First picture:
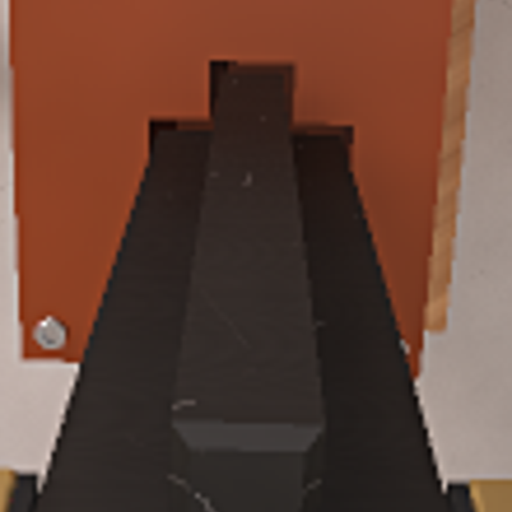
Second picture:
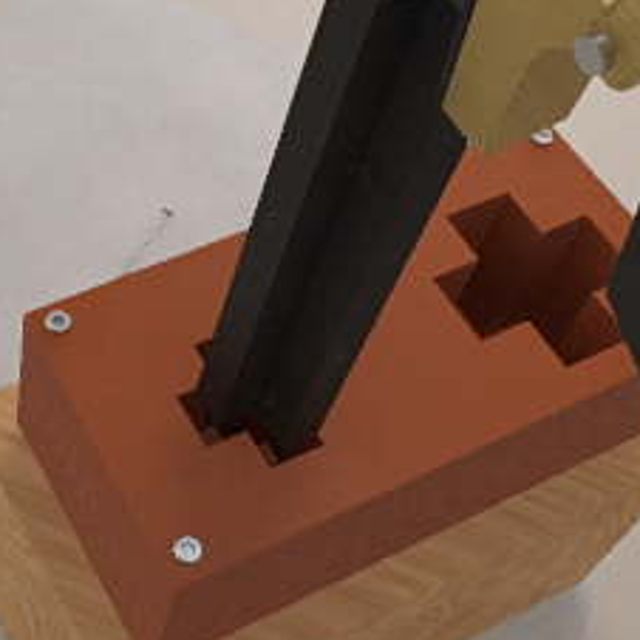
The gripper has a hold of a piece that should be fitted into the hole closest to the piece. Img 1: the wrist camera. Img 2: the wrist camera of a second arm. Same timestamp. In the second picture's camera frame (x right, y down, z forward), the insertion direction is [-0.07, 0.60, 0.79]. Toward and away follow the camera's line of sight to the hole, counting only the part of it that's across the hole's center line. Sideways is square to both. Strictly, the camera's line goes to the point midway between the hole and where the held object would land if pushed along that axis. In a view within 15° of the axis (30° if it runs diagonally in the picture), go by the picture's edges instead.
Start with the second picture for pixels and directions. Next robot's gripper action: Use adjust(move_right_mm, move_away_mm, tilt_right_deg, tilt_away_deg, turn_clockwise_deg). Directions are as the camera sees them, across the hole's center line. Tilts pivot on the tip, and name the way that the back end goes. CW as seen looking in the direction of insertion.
adjust(-0.7, -0.8, -2, 2, 0)
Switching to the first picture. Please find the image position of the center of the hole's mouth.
(249, 160)
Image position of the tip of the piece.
(249, 158)
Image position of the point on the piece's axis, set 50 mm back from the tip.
(247, 257)
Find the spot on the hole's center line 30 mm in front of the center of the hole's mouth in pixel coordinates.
(239, 212)
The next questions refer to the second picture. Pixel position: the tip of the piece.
(263, 385)
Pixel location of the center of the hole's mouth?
(257, 393)
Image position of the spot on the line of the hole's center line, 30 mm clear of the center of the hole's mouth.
(284, 316)
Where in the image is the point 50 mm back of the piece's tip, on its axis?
(318, 254)
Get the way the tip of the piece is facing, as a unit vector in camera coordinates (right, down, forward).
[-0.08, 0.57, 0.81]
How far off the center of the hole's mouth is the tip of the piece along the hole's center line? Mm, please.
2.6 mm
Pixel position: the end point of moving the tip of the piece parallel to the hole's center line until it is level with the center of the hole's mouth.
(261, 392)
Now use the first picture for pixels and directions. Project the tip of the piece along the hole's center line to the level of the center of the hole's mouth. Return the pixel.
(249, 154)
